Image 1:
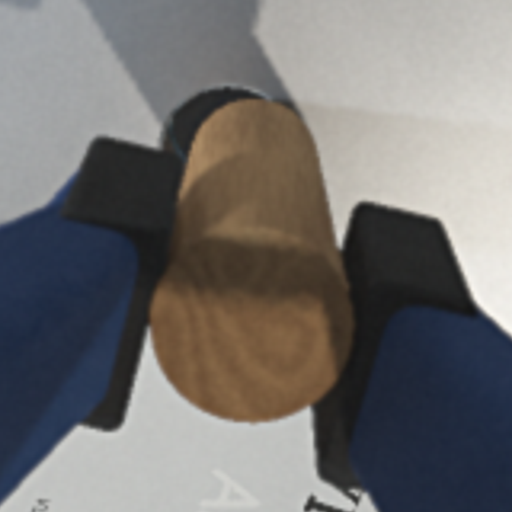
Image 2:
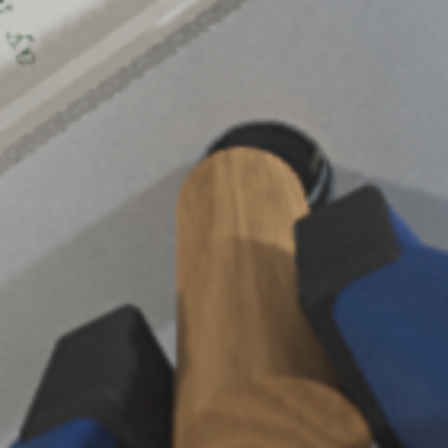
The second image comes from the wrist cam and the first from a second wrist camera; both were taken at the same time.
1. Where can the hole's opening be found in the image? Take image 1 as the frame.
(228, 152)

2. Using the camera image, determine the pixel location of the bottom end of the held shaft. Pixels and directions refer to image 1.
(254, 162)

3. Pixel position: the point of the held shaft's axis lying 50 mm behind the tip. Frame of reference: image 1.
(252, 284)

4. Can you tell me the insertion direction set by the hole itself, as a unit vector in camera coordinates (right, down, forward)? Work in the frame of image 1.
[0.02, -0.21, 0.98]

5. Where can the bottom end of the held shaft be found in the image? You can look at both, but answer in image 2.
(241, 209)

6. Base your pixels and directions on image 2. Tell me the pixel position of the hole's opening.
(263, 189)

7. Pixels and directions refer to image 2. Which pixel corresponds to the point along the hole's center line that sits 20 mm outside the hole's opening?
(265, 234)

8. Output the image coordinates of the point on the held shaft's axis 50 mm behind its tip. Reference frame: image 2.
(266, 401)

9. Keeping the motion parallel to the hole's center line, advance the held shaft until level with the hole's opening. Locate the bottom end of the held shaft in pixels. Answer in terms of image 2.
(241, 203)

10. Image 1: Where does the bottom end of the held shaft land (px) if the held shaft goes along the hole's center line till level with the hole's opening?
(254, 156)

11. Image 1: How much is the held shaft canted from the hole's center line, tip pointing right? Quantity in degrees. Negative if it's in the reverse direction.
0

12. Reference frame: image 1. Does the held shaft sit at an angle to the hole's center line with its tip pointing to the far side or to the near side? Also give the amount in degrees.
far side, 5 degrees

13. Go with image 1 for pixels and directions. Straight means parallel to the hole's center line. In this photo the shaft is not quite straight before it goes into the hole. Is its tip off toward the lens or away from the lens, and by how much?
Away from the lens, 5°

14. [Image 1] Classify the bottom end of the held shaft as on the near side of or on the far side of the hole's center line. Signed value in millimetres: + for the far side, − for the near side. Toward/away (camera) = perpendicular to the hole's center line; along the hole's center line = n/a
0

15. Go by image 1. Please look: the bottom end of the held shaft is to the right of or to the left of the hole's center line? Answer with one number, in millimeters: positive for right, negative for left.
4

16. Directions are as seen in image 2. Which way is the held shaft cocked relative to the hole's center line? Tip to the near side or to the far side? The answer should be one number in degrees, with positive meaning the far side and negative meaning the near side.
-4

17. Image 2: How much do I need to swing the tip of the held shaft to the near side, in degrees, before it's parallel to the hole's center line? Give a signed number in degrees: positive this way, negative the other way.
-4
